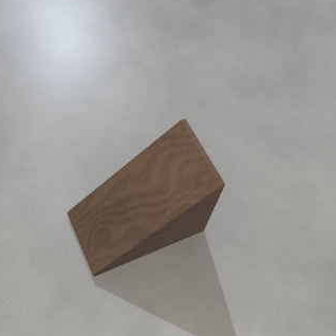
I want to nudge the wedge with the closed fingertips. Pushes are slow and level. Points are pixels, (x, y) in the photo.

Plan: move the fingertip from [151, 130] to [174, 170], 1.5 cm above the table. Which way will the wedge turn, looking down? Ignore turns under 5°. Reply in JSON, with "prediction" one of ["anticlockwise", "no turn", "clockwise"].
{"prediction": "clockwise"}

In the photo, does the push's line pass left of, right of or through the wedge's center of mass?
Right of it

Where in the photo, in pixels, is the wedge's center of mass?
[153, 201]
